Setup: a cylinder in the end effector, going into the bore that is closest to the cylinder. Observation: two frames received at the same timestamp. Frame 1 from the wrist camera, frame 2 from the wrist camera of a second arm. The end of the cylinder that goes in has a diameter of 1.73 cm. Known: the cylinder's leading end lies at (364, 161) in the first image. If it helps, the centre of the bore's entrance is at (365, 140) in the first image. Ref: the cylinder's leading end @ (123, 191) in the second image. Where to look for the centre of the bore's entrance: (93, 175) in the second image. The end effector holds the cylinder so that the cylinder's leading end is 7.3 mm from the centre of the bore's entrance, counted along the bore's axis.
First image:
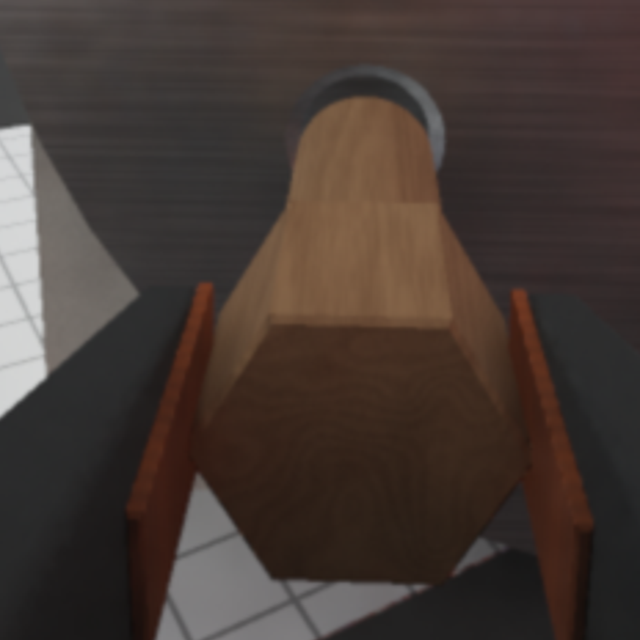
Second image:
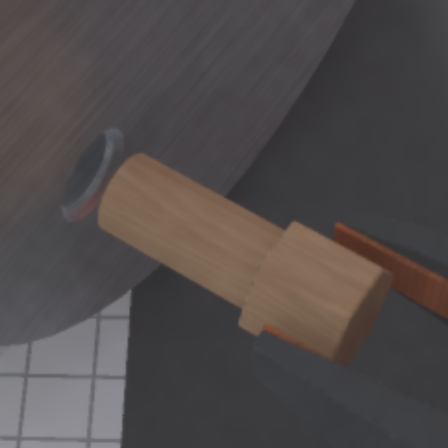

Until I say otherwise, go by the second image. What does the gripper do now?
It's lined up and straight, so guide it straight in.
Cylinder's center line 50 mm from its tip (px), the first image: (359, 410)
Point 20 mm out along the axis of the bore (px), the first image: (364, 205)
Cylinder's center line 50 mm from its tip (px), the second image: (336, 310)
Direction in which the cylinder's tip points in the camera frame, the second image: [-0.83, -0.44, 0.35]
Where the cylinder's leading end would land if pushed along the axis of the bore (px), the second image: (93, 175)
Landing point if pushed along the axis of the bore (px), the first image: (365, 140)
